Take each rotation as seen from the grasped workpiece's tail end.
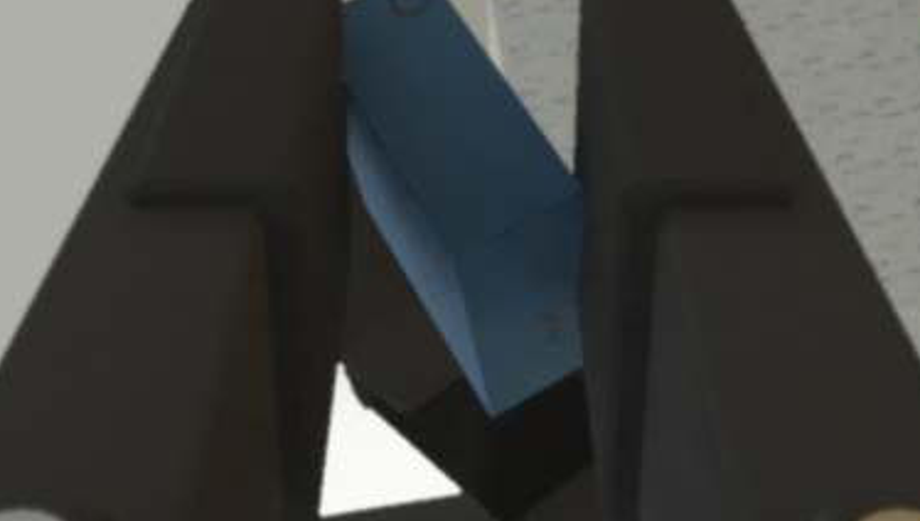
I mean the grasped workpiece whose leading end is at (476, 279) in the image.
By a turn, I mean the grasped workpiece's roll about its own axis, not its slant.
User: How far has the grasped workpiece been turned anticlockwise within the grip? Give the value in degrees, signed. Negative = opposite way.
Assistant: 29
